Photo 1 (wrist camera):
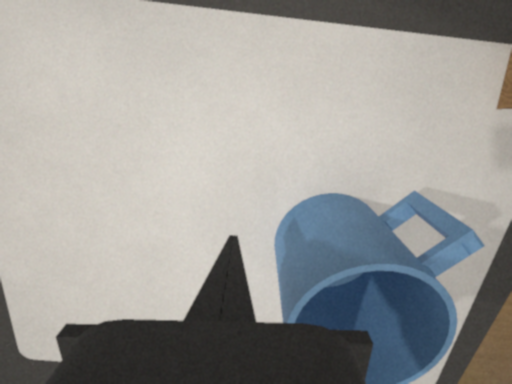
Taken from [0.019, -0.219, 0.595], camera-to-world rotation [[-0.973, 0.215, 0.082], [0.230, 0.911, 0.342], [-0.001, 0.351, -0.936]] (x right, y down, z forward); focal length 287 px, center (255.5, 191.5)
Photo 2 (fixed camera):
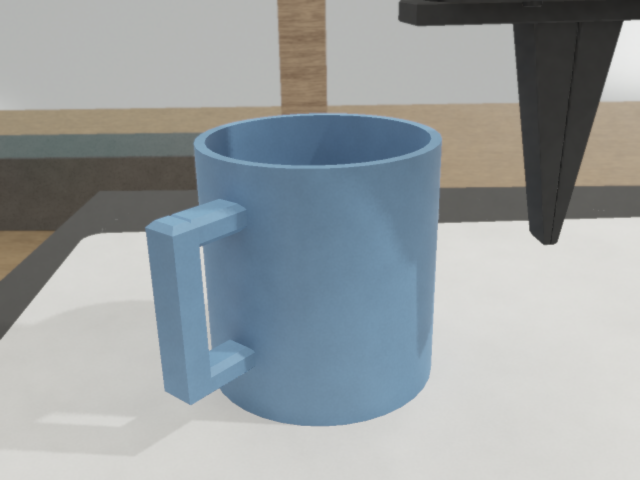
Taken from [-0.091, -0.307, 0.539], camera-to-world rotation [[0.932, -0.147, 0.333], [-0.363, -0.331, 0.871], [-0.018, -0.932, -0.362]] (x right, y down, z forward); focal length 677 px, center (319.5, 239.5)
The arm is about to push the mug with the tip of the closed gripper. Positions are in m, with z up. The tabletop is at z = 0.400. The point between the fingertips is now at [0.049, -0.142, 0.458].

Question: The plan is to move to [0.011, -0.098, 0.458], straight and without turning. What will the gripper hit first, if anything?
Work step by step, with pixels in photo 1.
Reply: Path of the gripper's tip: [233, 243] to [315, 295]
Height above the table: 0.058 m to 0.058 m
After 0.028 m, a finger hits the mug at [290, 318].
Answer: The mug

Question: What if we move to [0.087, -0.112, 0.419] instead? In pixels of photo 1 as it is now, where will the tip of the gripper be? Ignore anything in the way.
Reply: [198, 261]
